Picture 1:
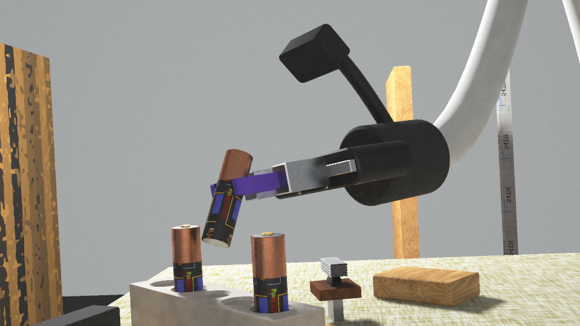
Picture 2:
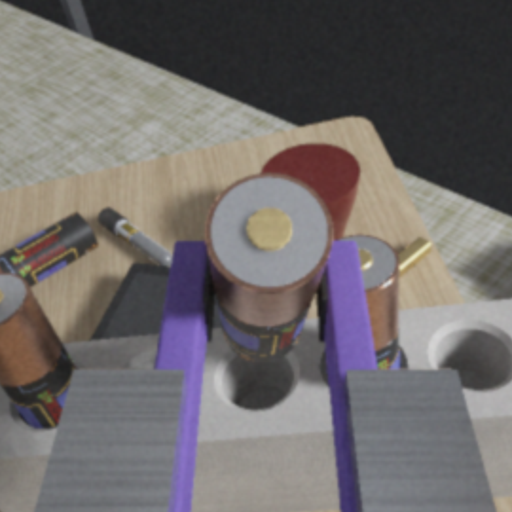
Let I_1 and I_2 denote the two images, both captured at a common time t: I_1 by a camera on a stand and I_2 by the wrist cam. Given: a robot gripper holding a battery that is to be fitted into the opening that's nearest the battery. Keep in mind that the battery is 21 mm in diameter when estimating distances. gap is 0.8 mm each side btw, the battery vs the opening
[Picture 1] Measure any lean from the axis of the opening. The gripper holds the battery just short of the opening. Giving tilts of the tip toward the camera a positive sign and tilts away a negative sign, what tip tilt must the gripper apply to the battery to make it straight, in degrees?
-22.0°
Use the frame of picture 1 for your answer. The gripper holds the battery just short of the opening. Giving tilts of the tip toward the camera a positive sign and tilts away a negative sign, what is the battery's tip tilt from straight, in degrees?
+22.0°
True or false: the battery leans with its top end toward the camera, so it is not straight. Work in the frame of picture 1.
False
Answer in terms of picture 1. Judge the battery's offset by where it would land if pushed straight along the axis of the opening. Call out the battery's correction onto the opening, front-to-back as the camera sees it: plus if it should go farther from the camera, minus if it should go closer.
-9.7 mm
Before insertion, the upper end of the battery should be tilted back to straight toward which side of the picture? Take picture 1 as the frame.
Left
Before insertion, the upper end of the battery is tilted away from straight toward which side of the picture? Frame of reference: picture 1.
Right
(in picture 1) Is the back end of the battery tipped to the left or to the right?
right
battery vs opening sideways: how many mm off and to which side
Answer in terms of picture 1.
3.4 mm, right
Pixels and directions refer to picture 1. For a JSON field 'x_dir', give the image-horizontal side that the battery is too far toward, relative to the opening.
right
